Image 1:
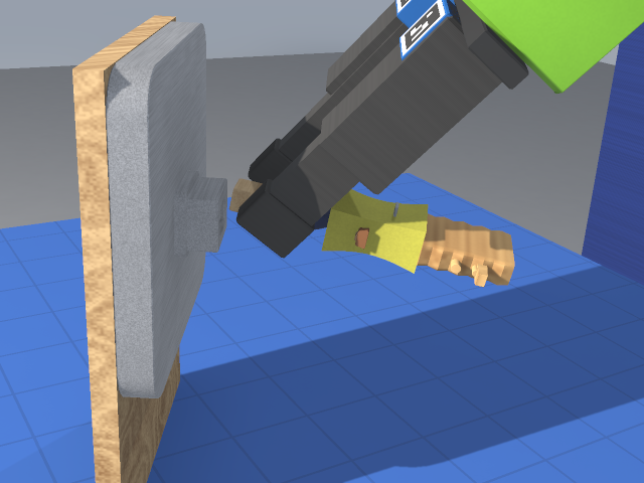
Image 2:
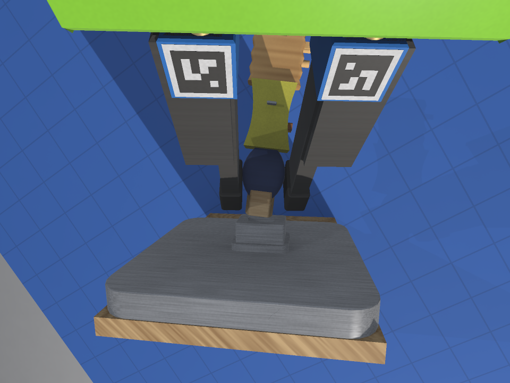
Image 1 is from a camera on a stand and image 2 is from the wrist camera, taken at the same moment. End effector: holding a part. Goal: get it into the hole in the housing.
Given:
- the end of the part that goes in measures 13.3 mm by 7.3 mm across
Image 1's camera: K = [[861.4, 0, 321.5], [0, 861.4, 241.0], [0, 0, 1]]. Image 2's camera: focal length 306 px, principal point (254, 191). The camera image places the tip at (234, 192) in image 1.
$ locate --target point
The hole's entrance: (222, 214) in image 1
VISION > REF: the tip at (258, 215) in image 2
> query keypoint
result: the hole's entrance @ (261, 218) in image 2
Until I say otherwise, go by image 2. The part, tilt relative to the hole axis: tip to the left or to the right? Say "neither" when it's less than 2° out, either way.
left

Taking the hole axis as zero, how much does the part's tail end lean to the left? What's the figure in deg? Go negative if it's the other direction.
-6.7

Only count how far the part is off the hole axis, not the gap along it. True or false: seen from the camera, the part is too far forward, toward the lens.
True

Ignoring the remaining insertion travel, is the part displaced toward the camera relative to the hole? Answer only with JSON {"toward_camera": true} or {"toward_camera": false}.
{"toward_camera": true}

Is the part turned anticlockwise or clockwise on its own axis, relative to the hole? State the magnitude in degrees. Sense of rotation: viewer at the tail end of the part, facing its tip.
anticlockwise, 5.7°

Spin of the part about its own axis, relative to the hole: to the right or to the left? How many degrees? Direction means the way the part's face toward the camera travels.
right, 5.7°

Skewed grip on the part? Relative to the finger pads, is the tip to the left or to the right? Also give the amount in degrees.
left, 6.0°

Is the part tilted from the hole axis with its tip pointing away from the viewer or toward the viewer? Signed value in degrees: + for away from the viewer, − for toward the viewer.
-8.3
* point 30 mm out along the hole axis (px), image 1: (314, 219)
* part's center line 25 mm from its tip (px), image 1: (310, 211)
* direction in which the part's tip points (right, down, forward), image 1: [-0.97, -0.24, 0.03]
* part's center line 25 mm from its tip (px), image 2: (264, 163)
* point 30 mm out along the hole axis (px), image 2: (261, 159)
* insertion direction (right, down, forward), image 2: [0.00, 0.98, 0.19]
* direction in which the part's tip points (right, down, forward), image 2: [-0.12, 0.99, 0.04]
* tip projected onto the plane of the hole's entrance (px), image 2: (258, 223)
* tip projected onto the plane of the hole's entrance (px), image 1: (223, 192)

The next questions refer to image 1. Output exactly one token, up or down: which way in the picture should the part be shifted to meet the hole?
down

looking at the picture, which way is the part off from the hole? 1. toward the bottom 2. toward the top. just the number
2
